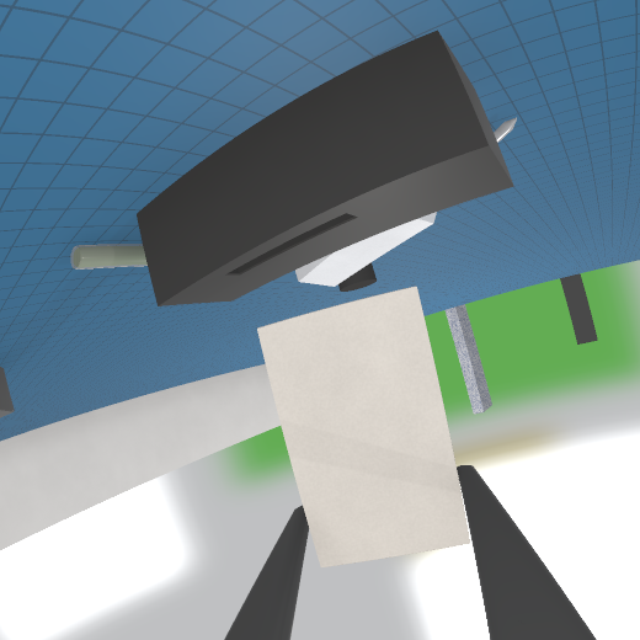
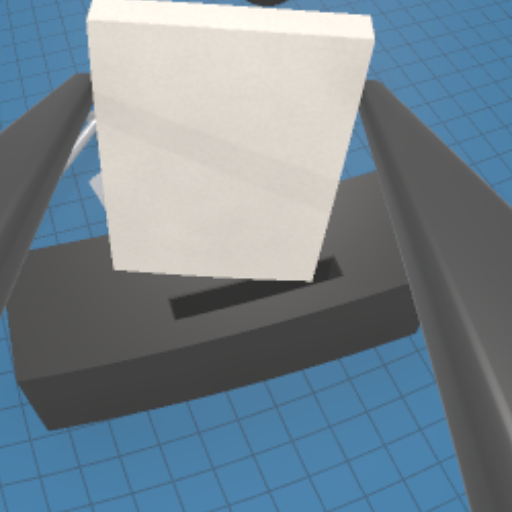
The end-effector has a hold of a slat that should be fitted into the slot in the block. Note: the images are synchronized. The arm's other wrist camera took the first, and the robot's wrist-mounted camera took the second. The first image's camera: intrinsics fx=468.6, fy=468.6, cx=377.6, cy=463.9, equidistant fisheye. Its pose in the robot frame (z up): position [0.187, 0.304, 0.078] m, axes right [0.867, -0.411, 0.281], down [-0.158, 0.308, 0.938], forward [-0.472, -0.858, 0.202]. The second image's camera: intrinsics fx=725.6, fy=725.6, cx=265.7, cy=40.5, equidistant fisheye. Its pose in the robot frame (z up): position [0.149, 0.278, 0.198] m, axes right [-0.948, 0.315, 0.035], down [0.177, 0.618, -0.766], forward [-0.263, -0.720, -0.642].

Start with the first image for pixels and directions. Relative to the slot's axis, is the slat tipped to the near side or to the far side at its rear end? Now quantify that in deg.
1° to the far side

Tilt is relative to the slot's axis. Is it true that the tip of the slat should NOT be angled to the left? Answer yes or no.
no

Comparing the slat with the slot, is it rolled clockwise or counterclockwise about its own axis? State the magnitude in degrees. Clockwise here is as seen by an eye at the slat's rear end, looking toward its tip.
18° clockwise

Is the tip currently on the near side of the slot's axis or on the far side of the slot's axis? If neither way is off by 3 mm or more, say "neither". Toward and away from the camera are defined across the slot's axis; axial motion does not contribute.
Near side

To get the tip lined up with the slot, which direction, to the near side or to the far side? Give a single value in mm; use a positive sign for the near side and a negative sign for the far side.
-10
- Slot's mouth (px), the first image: (286,246)
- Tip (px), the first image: (336,306)
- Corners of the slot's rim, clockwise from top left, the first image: (226,274), (345,214), (356,217), (239,274)
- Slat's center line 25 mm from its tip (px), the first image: (357,397)
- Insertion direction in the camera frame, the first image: [-0.28, -0.94, -0.20]
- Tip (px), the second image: (213,266)
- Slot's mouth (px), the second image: (257,287)
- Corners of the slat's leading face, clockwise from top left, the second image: (116,248), (310,259), (311,281), (113,270)
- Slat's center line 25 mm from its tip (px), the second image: (218,199)
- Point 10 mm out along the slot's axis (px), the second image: (258,267)
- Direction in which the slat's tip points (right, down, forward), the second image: [-0.09, 0.76, 0.64]
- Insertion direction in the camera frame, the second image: [-0.04, 0.77, 0.64]
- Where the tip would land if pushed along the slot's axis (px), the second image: (215,315)
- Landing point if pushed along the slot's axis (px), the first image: (312,227)

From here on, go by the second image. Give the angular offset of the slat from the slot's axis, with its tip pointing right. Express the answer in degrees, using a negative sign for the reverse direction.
-3

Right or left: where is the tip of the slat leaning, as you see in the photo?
left

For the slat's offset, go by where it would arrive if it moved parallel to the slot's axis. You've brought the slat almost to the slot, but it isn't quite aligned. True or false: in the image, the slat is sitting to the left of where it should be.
True

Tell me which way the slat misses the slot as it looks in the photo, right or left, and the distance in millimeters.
Left, 10 millimeters
